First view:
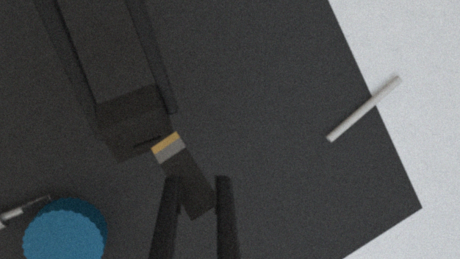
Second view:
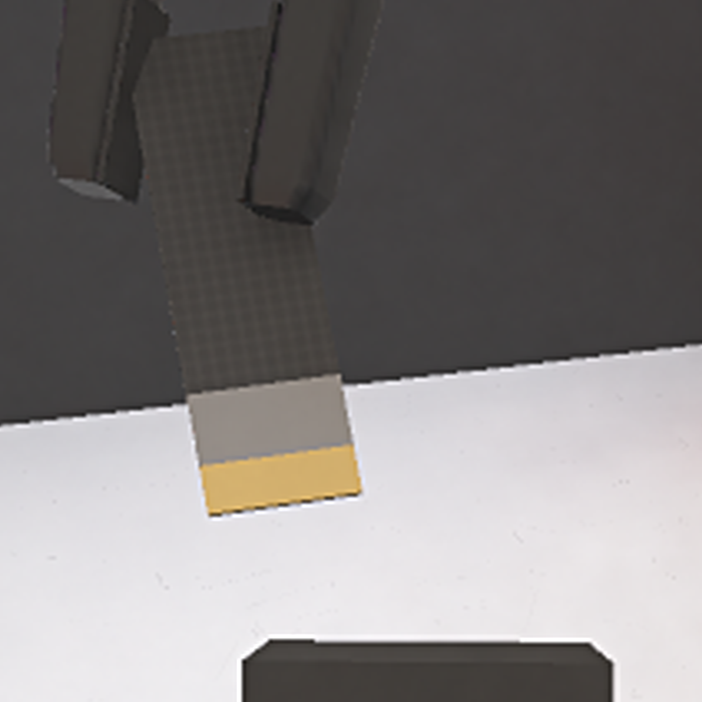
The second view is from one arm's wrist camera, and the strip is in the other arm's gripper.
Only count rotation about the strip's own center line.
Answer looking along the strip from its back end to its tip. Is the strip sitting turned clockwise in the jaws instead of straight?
No
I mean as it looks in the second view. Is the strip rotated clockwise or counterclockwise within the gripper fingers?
Clockwise
